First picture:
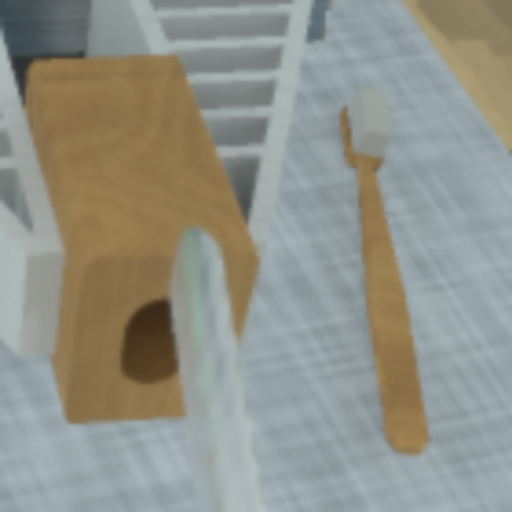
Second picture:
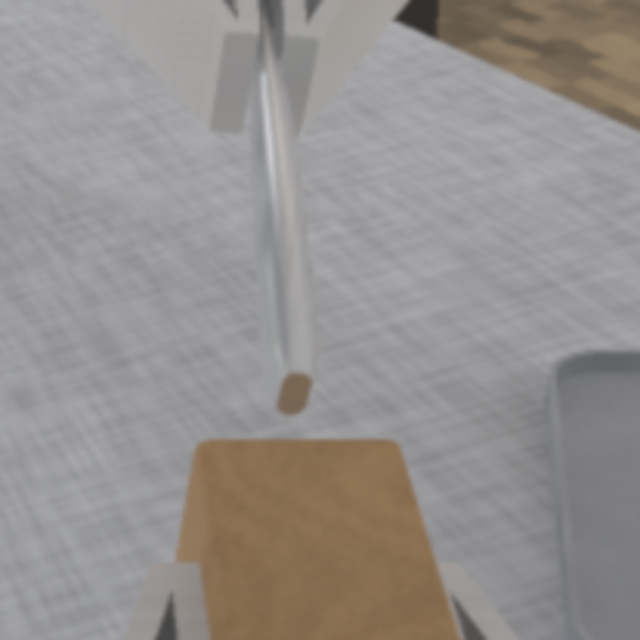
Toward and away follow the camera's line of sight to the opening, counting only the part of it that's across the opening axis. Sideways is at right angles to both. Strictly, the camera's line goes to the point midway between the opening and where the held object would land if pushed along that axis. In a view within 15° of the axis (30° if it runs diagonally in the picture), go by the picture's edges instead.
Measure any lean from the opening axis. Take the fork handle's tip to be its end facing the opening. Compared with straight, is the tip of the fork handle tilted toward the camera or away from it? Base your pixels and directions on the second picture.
The tip is tilted 4° toward the camera.

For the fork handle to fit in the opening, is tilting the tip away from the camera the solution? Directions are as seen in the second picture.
Yes

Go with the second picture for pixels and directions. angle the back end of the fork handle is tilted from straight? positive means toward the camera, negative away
-4°

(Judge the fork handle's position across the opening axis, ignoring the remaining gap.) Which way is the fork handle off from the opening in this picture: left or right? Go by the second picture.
right

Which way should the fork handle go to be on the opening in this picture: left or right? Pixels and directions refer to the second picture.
left

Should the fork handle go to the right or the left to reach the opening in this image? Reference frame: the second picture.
The left

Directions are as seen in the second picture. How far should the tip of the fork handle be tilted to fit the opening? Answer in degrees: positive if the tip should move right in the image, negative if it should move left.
+5°

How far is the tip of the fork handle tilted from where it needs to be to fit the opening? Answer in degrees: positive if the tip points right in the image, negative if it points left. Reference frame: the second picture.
-5°

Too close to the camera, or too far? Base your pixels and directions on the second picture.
Too close.

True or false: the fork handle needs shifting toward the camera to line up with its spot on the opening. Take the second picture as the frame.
False

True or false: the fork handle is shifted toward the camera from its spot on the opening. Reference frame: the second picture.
True
